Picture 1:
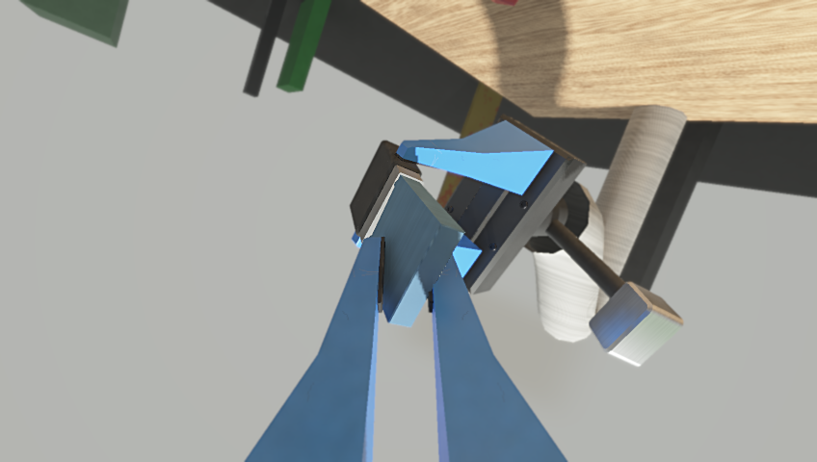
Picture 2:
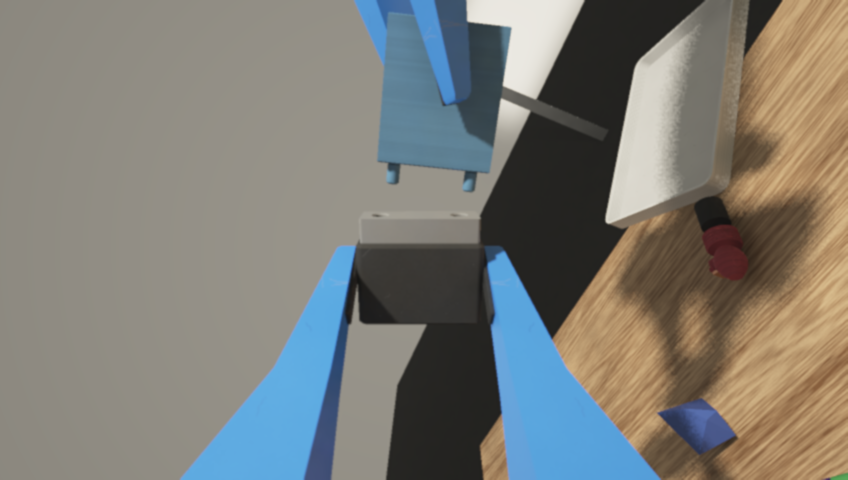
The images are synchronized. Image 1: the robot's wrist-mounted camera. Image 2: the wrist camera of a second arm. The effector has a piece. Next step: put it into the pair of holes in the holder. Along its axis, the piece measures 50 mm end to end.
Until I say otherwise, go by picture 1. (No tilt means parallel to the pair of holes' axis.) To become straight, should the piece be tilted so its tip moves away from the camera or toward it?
It should be tilted so its tip moves toward the camera.
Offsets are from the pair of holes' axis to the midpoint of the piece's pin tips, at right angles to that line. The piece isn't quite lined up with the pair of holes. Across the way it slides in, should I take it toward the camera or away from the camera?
away
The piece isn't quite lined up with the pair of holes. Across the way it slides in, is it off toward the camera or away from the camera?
toward
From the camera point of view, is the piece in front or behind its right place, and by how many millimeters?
In front, 7 mm
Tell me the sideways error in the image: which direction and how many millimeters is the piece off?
Left, 2 mm
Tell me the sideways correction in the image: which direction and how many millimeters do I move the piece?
Right, 2 mm
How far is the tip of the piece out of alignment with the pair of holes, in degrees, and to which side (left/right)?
5 degrees, left
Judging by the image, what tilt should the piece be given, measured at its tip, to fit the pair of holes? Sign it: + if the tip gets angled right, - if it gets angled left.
5°
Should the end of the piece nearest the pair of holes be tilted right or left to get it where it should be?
right
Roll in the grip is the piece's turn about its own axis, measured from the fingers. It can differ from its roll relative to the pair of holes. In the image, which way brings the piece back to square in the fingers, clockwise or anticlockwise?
anticlockwise
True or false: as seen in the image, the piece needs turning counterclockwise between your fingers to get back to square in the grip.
True
